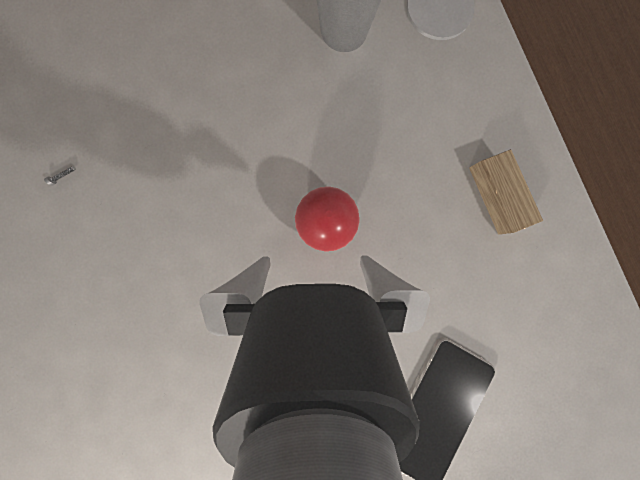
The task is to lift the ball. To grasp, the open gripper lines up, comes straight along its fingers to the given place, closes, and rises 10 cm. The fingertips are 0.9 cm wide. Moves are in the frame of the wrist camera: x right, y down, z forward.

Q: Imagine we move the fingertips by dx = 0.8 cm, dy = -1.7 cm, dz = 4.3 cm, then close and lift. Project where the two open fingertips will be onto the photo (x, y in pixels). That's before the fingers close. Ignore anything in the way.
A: (288, 237) and (360, 237)

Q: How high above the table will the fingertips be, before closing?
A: 7.0 cm

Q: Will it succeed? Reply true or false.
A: false

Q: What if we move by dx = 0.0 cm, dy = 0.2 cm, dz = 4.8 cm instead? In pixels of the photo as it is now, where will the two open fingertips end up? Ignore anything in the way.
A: (281, 258) and (351, 258)

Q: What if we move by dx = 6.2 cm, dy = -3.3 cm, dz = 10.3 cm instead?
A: (342, 225) and (398, 224)
